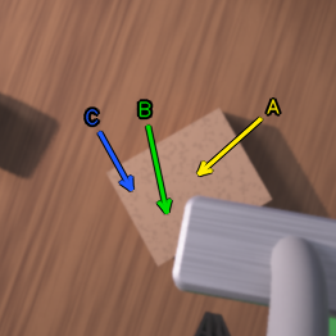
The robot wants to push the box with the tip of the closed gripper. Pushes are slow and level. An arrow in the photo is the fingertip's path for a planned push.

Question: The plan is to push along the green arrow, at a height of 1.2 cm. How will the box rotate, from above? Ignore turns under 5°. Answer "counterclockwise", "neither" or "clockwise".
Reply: counterclockwise

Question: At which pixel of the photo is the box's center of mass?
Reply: [190, 183]

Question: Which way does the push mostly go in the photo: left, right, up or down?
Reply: down

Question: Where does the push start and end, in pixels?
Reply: From [148, 126] to [166, 211]
